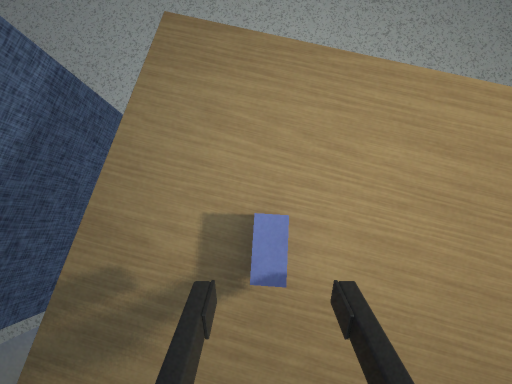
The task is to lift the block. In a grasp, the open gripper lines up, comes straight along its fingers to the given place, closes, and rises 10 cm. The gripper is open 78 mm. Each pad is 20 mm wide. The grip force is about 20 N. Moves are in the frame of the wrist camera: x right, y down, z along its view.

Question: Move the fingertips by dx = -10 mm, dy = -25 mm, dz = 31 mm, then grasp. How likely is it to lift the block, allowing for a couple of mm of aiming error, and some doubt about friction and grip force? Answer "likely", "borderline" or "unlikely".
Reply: likely

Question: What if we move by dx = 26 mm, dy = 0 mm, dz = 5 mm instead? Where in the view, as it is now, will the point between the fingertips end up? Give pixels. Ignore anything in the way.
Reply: (310, 287)

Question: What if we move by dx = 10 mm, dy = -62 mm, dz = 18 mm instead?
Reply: (285, 198)

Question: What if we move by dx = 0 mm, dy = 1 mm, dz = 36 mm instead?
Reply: (270, 271)
